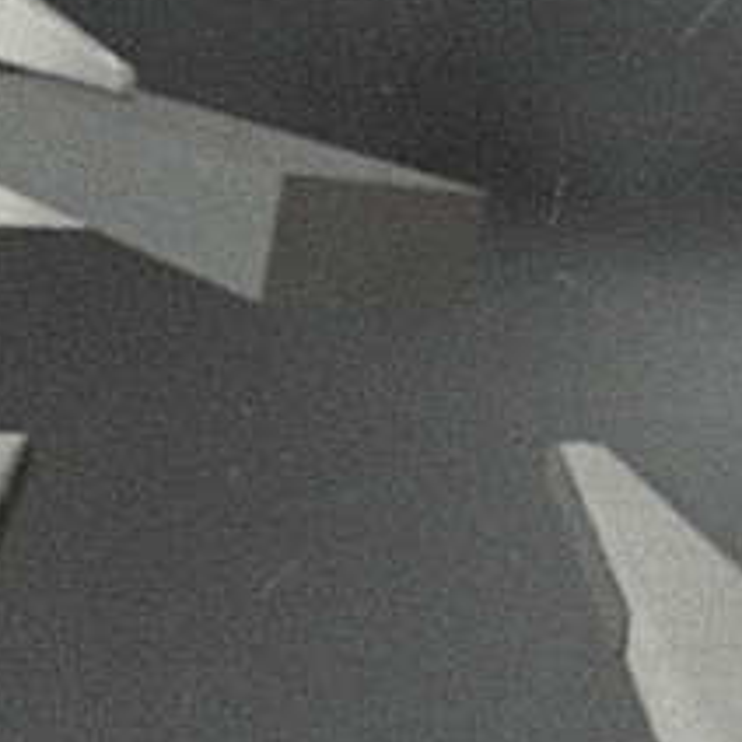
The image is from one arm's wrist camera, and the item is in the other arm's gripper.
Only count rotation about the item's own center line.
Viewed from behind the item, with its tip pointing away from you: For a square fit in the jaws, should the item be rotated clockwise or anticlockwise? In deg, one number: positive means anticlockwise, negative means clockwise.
1.6
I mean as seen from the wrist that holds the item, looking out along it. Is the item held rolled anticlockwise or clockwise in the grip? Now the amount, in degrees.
clockwise, 1.6°
